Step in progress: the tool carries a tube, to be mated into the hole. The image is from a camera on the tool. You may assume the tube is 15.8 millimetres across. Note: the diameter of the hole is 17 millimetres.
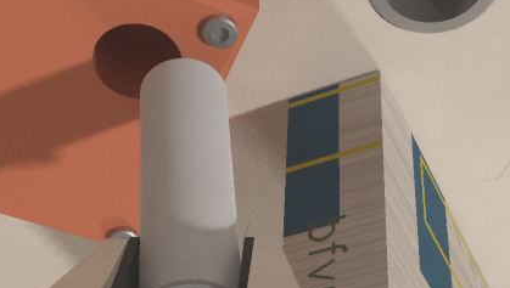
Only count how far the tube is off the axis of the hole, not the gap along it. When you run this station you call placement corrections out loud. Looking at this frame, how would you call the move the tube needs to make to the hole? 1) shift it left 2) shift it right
1

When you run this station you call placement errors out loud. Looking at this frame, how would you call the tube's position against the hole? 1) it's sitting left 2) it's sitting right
2

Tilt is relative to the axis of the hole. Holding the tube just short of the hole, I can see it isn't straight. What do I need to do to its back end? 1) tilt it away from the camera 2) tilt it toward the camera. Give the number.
2

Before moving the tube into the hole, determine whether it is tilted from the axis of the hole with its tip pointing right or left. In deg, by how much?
left, 4°

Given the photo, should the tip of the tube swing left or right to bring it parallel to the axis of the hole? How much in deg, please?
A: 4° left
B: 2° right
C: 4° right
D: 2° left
C
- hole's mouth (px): [137, 62]
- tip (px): [183, 93]
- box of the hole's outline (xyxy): [92, 23, 182, 98]
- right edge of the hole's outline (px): [182, 68]
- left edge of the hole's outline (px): [92, 56]
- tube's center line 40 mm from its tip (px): [189, 248]
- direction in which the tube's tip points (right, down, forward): [-0.10, -0.73, 0.68]

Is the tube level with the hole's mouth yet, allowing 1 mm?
no
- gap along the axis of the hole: 8.8 mm
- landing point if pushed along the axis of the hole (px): [185, 66]
